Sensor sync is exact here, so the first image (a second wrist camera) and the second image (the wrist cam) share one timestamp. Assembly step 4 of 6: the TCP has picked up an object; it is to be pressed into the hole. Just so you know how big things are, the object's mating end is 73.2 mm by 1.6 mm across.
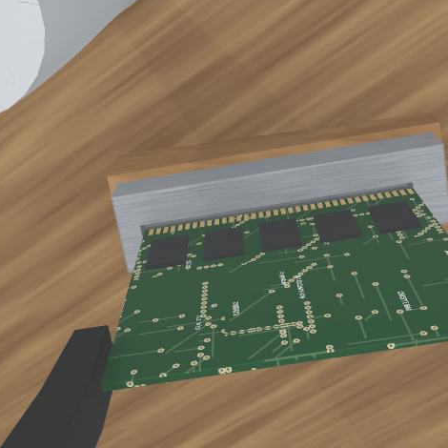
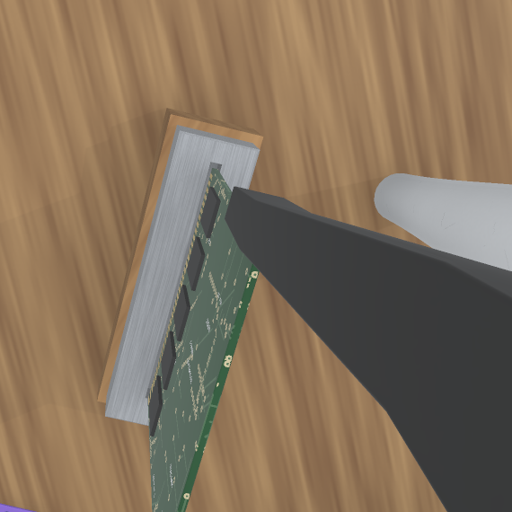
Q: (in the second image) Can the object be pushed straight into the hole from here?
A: Yes. It's lined up and straight, so push it straight in.
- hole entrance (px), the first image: [275, 209]
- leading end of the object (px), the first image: [277, 211]
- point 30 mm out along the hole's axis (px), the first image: [284, 260]
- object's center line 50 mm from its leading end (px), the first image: [296, 309]
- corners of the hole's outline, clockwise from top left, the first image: [139, 225], [412, 182], [413, 193], [142, 236]
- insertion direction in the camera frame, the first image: [0.01, -0.24, 0.97]
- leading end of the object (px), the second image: [181, 289]
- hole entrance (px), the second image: [181, 286]
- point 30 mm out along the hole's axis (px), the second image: [190, 334]
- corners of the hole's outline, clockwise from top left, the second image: [210, 161], [222, 164], [155, 400], [145, 398]
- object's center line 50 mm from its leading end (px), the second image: [198, 382]
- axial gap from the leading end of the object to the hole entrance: 1 mm
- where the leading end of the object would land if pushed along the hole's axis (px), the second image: [180, 288]
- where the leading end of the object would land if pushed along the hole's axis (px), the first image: [277, 210]
